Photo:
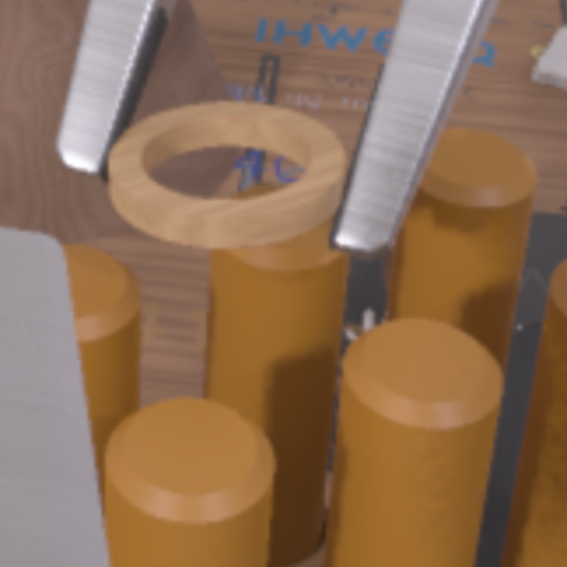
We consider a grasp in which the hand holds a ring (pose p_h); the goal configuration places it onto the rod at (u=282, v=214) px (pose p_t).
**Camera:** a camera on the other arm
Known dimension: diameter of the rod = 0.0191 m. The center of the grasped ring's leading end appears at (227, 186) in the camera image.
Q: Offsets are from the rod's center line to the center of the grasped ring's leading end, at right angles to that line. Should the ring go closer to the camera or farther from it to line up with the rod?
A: Farther

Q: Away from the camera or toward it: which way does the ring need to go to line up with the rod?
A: away

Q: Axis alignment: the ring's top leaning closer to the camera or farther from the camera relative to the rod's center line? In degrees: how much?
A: farther, 5°

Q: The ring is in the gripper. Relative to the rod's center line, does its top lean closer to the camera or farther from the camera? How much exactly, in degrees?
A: farther, 5°
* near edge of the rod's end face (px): (280, 248)
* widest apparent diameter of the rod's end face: 111 px
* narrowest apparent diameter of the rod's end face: 65 px
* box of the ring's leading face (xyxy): [110, 131, 344, 250]
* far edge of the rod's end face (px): (283, 183)
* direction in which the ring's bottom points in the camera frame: [0.05, 0.92, 0.38]
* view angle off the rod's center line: 54°
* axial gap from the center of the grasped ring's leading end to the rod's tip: 1.32 cm
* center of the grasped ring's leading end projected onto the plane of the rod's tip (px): (222, 270)
